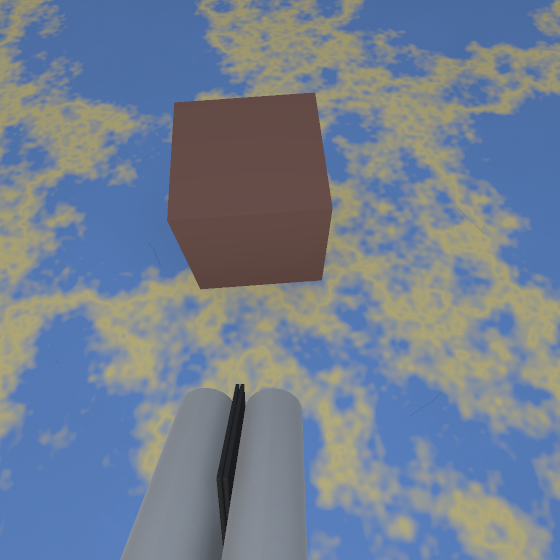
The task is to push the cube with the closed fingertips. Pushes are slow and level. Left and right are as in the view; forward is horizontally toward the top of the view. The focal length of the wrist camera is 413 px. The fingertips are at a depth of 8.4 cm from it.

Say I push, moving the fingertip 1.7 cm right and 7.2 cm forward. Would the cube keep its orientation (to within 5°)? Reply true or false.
false
